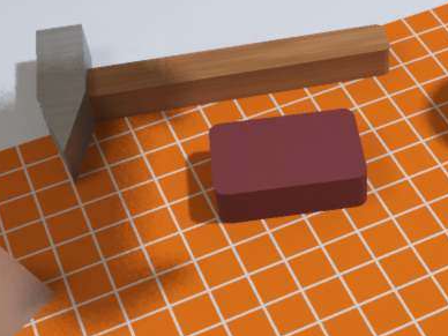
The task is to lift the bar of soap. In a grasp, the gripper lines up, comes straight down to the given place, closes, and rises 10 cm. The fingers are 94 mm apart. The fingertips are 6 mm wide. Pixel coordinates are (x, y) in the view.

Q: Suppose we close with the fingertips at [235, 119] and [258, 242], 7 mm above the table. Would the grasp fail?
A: No.
